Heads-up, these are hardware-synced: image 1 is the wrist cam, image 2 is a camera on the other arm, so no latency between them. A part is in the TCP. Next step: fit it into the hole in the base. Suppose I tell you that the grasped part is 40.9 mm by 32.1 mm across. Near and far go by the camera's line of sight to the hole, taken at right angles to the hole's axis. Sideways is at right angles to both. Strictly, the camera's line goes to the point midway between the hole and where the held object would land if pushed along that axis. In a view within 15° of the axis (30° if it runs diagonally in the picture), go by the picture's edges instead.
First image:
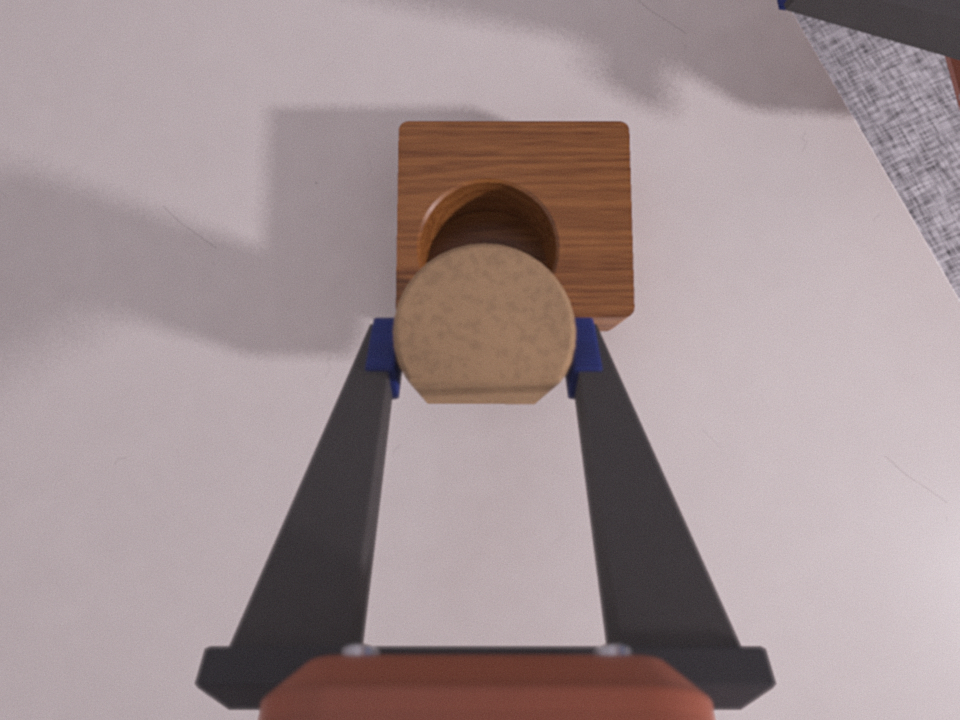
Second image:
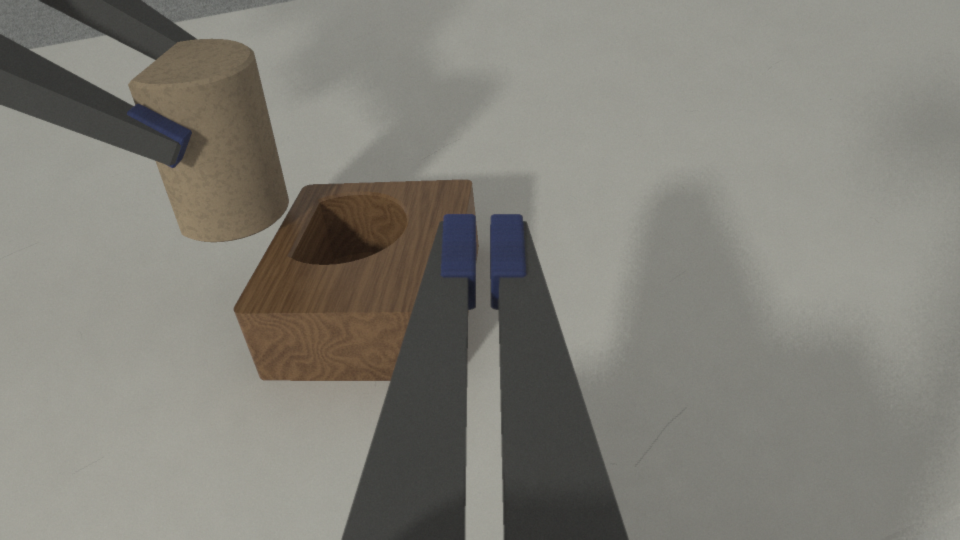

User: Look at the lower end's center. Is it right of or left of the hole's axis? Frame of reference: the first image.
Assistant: Left
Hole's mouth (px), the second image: [343, 225]
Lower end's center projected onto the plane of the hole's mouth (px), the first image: [481, 369]
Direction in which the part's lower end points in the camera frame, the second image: [0.04, 0.80, 0.60]
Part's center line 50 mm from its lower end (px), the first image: [484, 336]
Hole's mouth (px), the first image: [488, 246]
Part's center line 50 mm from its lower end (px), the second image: [193, 81]
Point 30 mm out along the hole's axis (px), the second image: [325, 150]
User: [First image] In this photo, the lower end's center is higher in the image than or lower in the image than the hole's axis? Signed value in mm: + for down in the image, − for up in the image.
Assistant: 41.1
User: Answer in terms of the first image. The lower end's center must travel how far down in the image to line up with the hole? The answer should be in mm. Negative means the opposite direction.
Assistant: -41.1
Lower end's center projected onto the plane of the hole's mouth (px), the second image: [237, 224]
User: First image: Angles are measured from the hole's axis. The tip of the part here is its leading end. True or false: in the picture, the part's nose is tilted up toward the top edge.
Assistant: False
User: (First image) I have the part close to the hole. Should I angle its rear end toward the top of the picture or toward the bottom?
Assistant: Bottom
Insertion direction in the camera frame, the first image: [0.00, 0.11, 0.99]
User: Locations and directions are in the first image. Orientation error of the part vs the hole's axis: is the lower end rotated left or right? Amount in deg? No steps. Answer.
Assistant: Left, 0.7°
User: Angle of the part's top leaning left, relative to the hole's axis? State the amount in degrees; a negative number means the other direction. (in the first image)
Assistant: -0.7
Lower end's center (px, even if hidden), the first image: [481, 367]
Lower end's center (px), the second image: [232, 211]
